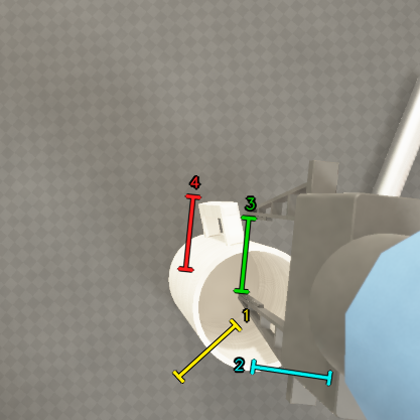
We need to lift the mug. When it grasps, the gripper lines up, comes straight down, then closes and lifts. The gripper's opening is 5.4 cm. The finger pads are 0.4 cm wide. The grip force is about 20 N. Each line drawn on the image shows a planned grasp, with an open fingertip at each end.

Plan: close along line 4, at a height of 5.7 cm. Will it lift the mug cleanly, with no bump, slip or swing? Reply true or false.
false
